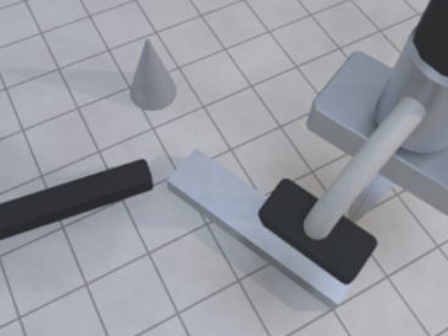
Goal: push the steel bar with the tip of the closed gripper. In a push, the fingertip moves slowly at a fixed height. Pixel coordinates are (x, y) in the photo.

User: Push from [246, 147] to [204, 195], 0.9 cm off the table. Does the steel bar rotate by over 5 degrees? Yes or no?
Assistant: Yes
